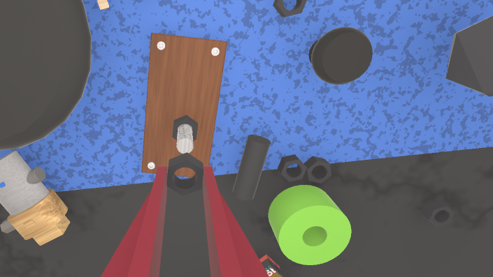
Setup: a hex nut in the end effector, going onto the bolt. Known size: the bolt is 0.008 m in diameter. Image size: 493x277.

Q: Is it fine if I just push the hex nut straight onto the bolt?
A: Yes. It's lined up and straight, so slide it straight on.
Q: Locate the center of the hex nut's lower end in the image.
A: [184, 169]
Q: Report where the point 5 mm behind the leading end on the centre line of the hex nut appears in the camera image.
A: [184, 175]
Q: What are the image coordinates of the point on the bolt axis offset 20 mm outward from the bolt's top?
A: [185, 166]
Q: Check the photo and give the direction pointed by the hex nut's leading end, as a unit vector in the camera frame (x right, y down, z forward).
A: [0.00, -0.30, 0.95]
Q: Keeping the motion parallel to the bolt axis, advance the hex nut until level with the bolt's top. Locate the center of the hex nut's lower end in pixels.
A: [184, 145]
